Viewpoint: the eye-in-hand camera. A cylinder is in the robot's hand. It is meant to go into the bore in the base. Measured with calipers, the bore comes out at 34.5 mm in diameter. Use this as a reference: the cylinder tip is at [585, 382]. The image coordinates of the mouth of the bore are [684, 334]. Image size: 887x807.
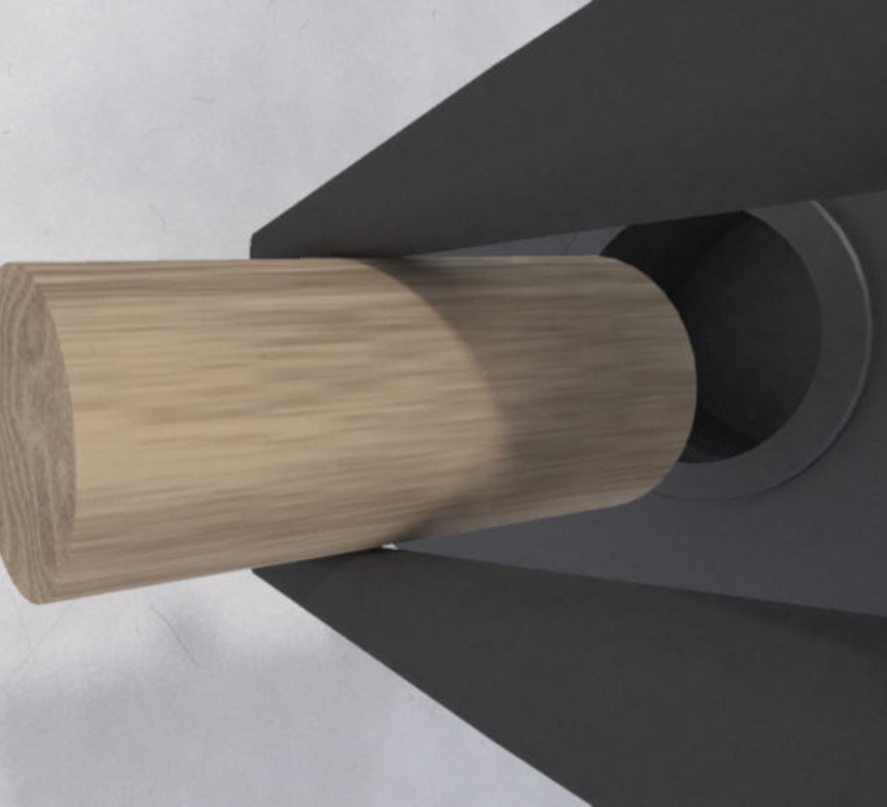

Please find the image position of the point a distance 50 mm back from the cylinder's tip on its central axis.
[215, 415]

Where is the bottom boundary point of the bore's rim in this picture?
[693, 463]

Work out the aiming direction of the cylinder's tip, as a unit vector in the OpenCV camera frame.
[0.89, -0.07, 0.46]

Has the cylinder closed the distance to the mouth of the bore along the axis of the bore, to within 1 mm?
no

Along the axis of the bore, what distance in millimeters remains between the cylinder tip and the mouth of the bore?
22 mm

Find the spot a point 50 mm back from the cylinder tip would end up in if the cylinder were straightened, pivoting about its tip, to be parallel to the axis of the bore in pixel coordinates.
[246, 414]

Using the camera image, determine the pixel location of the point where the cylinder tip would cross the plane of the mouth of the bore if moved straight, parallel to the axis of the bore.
[691, 372]

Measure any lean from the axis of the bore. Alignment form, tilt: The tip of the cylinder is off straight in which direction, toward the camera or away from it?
The tip is off straight by 6° toward the camera.

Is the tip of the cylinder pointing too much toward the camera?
Yes

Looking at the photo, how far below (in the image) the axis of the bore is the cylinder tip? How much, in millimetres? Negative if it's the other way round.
5

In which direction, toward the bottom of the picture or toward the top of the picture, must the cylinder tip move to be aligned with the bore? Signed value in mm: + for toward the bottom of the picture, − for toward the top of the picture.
-5

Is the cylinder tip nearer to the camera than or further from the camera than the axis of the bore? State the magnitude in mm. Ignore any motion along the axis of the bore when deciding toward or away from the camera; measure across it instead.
nearer, 1 mm

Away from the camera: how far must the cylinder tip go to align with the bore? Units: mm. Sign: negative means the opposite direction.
1

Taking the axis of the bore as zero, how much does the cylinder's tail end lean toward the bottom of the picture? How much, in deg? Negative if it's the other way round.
0
